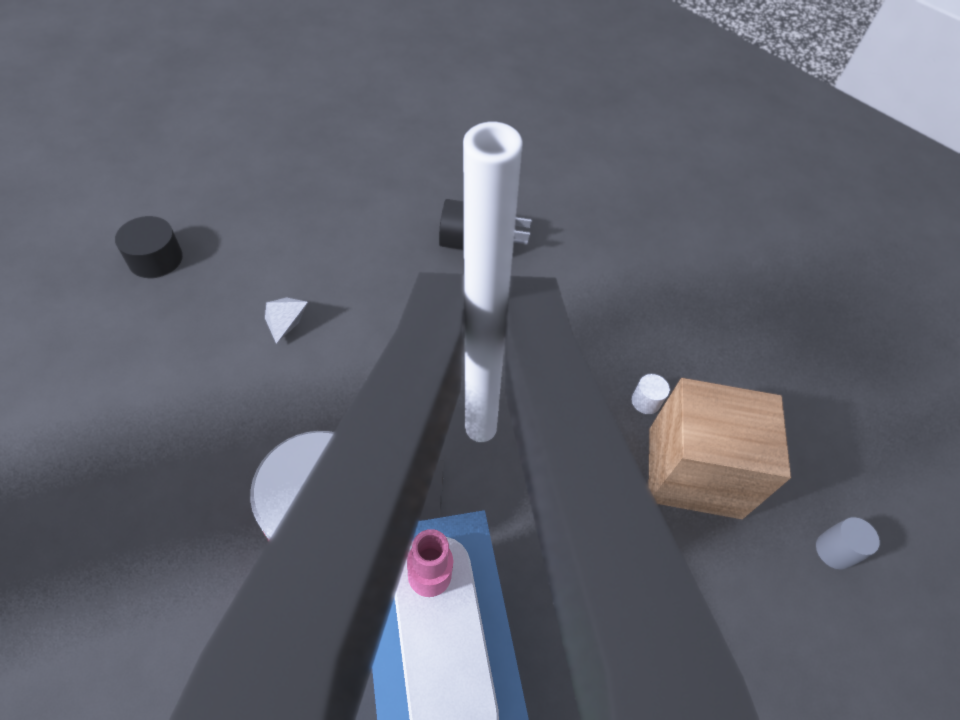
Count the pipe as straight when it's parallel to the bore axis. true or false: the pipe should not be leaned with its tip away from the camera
true
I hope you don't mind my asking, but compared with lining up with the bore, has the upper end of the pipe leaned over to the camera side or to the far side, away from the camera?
Camera side
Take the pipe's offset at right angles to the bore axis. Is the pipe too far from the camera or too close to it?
Too far from the camera, by 15.6 mm.
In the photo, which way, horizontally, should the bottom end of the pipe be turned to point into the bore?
Left
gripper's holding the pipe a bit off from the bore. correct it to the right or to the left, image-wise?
to the left
